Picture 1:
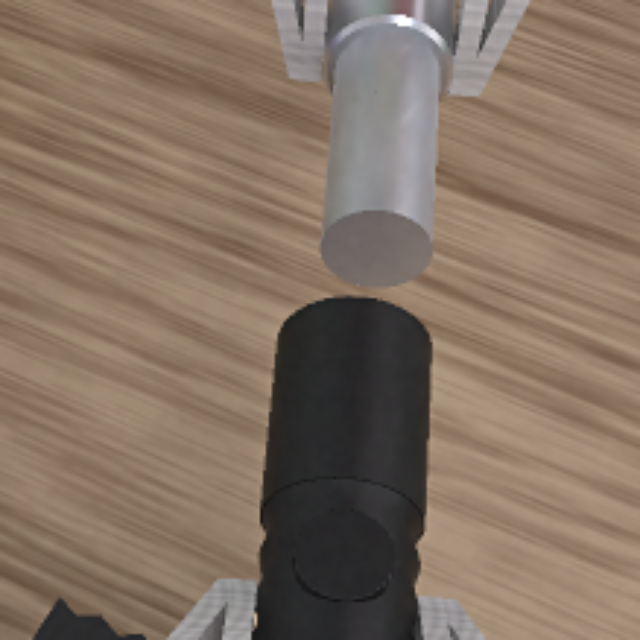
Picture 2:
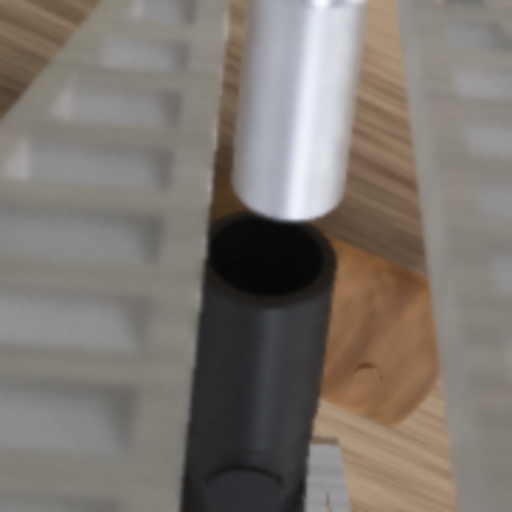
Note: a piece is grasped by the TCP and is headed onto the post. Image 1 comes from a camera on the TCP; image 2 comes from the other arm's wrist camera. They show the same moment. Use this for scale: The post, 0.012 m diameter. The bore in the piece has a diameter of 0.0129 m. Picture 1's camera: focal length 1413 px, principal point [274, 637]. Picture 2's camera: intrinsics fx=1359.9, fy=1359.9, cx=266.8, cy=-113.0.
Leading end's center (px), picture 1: [354, 345]
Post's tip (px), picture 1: [376, 250]
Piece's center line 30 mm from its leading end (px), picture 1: [336, 600]
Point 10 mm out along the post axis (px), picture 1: [371, 325]
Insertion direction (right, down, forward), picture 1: [0.08, -0.89, 0.44]
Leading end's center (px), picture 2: [265, 255]
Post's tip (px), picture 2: [288, 182]
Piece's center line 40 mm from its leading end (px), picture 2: [240, 502]
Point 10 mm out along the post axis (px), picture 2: [280, 254]
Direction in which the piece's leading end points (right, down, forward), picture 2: [0.08, -0.89, -0.45]
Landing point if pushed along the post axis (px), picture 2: [274, 172]
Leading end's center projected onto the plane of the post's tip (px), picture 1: [360, 258]

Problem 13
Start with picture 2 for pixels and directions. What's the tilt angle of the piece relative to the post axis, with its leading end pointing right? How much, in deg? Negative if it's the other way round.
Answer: 0

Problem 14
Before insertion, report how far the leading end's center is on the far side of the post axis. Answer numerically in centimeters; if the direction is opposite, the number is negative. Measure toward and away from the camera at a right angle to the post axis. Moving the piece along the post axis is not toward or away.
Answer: 0.14

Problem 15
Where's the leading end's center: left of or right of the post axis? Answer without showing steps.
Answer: Left

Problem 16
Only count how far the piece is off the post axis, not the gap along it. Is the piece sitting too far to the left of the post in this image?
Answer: Yes
